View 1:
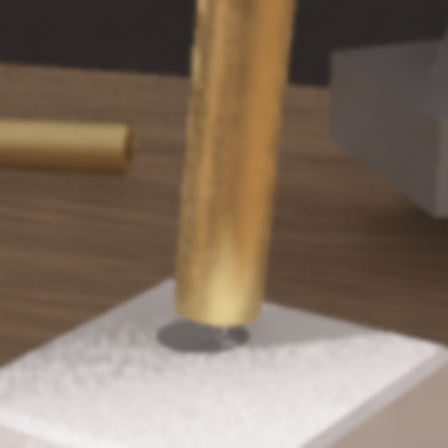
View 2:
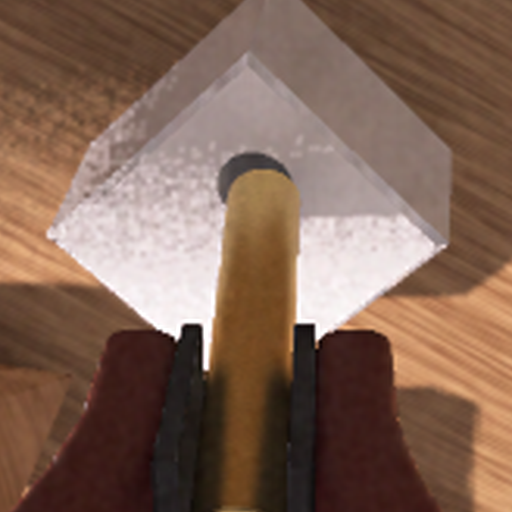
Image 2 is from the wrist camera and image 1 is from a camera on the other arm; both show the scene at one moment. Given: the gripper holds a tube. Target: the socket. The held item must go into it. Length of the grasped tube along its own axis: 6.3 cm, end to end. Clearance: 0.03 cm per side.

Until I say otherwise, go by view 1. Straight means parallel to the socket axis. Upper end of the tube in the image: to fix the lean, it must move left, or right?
left

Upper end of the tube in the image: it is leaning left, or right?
right

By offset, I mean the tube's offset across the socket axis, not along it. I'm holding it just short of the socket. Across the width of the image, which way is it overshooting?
To the right.
